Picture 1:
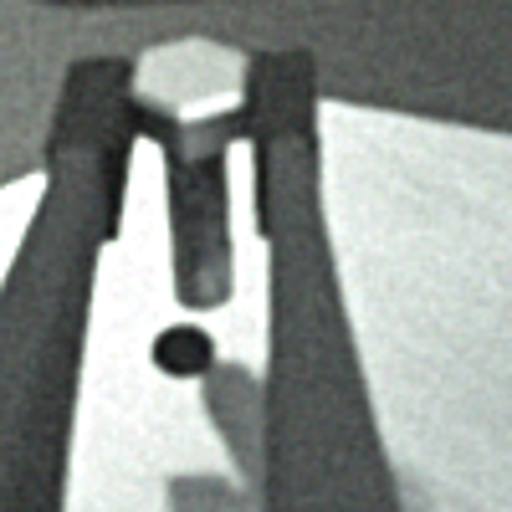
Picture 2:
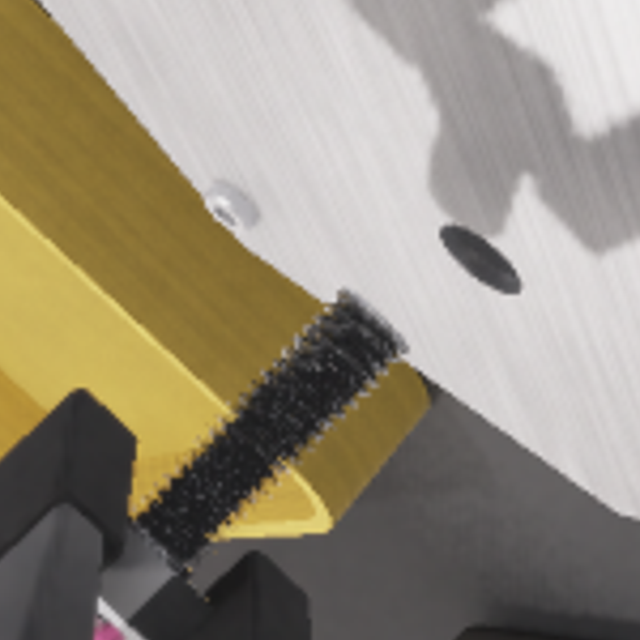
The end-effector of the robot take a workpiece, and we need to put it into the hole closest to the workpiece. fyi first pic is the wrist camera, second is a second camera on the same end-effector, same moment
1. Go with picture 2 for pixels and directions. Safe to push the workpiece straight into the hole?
No. Swing the workpiece's back end 4.4° to the right and 11.8° nearer to the camera, pivoting on its tip. Move the workpiece 4 mm to the right and 1 mm nearer to the camera. Then guide it straight in.
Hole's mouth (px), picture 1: (182, 350)
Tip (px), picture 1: (203, 293)
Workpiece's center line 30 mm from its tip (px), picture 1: (191, 92)
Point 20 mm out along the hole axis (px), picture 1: (169, 257)
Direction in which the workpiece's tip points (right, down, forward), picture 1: [-0.01, 0.83, 0.55]
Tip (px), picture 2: (377, 317)
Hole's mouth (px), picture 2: (480, 259)
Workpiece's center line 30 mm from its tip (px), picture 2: (122, 581)
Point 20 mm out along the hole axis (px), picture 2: (333, 438)
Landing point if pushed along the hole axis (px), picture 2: (444, 236)
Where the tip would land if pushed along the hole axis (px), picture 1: (208, 334)
